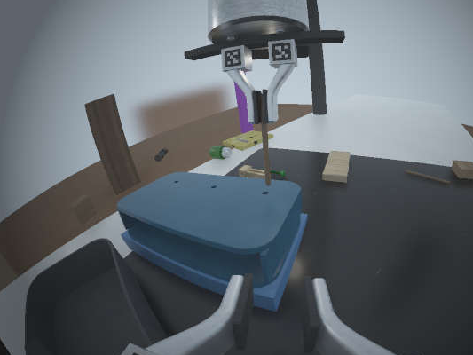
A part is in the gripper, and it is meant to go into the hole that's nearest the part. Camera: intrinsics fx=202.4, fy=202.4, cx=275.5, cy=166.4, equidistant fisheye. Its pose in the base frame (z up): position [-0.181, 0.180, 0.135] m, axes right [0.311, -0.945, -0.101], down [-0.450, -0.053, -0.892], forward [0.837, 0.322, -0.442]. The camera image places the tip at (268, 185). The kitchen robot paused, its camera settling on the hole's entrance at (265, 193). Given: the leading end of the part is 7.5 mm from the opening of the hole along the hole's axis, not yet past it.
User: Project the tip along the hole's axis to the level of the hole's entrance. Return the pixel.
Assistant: (269, 194)
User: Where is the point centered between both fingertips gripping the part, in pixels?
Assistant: (263, 122)
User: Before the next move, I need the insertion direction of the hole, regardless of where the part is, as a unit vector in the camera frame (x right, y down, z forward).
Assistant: [0.06, 0.95, 0.32]
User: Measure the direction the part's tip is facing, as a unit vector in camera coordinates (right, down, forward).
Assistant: [0.06, 0.95, 0.32]
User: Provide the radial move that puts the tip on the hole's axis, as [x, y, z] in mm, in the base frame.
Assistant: [1.2, 3.9, -0.2]
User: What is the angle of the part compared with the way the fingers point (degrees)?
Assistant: 0
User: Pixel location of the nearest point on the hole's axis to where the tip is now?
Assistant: (264, 184)
